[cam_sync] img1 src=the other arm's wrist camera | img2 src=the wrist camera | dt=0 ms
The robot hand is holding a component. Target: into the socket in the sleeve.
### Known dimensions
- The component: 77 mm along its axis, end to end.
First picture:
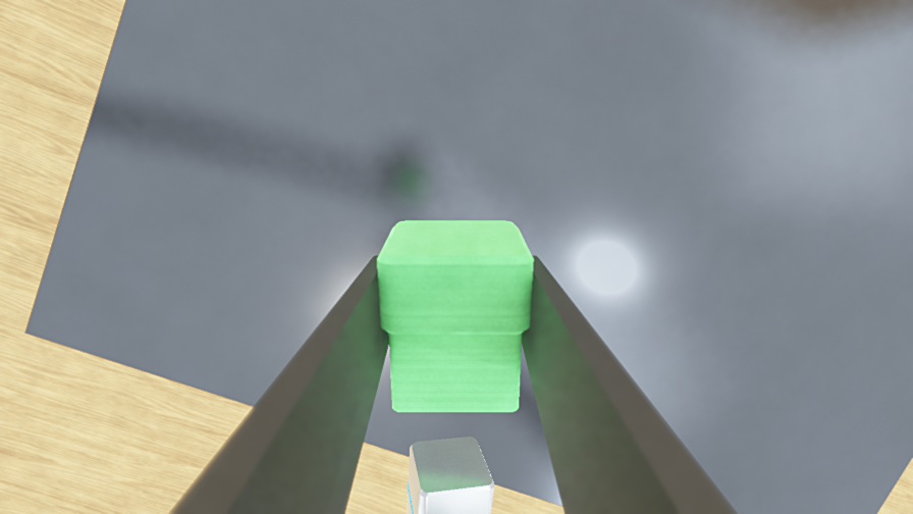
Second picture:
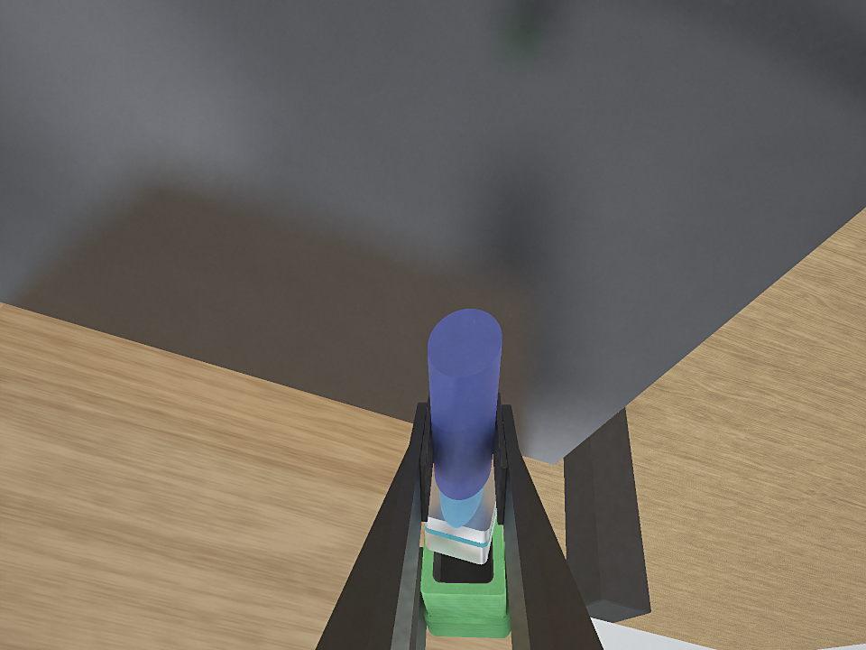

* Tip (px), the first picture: [450, 462]
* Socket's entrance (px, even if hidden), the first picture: [455, 378]
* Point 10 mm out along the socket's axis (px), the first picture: [455, 414]
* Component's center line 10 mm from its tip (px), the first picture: [447, 495]
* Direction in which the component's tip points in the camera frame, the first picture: [0.07, -0.95, -0.31]
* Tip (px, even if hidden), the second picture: [462, 529]
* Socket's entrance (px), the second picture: [463, 552]
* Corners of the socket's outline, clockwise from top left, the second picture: [437, 525], [490, 525], [491, 581], [434, 580]
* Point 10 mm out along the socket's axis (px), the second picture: [461, 537]
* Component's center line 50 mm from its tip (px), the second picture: [463, 425]
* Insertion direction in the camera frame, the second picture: [0.11, 0.75, 0.65]
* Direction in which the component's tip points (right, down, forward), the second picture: [0.03, 0.75, 0.66]
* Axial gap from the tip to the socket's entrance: 21.7 mm
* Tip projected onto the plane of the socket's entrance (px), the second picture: [466, 561]
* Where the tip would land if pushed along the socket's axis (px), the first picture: [450, 385]

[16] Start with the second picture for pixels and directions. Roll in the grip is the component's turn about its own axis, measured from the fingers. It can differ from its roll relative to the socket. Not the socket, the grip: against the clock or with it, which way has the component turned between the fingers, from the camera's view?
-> with

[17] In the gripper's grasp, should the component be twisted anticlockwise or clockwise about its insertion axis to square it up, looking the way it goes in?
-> Anticlockwise

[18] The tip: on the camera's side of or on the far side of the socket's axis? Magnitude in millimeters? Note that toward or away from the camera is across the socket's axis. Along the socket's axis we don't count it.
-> Camera's side, 3.1 mm

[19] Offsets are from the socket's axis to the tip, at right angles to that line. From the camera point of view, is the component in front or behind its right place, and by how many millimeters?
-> In front, 3.1 mm

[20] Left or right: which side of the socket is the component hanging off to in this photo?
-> right

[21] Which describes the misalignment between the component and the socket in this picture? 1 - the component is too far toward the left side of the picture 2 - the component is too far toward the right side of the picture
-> 2

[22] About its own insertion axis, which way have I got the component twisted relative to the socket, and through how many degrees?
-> Clockwise, through 13 degrees.

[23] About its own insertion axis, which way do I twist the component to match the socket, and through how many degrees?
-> Counterclockwise, through 13 degrees.

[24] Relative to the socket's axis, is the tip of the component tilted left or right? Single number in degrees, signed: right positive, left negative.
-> -4
